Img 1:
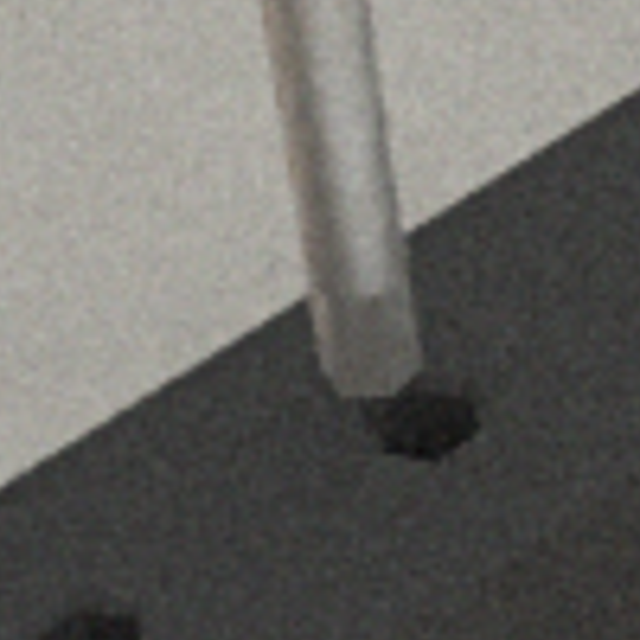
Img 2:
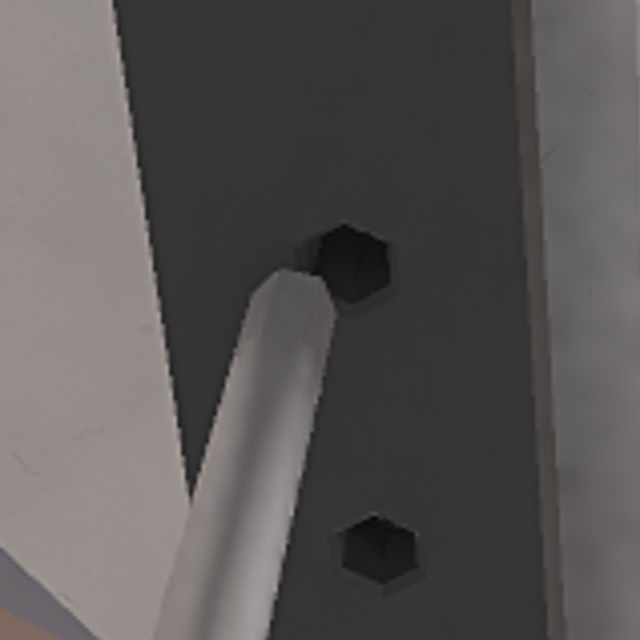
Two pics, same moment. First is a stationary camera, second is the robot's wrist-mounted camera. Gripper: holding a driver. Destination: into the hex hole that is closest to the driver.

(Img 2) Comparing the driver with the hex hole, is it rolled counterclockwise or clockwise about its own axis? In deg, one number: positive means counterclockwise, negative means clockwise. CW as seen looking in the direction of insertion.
14
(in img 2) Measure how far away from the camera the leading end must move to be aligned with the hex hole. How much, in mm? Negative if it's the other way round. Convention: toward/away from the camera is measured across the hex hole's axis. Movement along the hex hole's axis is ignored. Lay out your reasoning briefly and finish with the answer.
Img 2: leading end at (295, 300), hex hole at (347, 269)
Img 1: leading end at (371, 371), hex hole at (427, 418)
Let g be the gap along the axis, d the offset away from img 2's camera, and s the offset to the right in img 2
s ≈ -3.7 mm
In img 2 it looks 3.4 mm out along the axis: 0.55 g + 0.84 d + 0.02 s = 3.4
In img 1 it looks 3.9 mm out along the axis: 0.74 g - 0.22 d - 0.64 s = 3.9
Solving: g = 2.8 mm, d = 2.3 mm
Answer: -2.3
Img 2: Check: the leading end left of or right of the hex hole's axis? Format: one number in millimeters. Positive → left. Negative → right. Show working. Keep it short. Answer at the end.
Leading end at (295, 300), hex hole at (347, 269)
Gap along the axis ≈ 2.8 mm
Pushed straight in, it lands at (299, 282)
Its miss has a component of 43.5 px left
Scale that way ≈ 11.9 px/mm
Offset = 43.5 / 11.9 = 3.7 mm
Answer: 3.7
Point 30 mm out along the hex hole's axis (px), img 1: (379, 90)
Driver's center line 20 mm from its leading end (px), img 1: (338, 155)
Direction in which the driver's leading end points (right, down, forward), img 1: [-0.02, 0.70, 0.72]
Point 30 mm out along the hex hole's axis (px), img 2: (297, 502)
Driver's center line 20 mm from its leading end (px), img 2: (256, 451)
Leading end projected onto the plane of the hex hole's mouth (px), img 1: (376, 399)
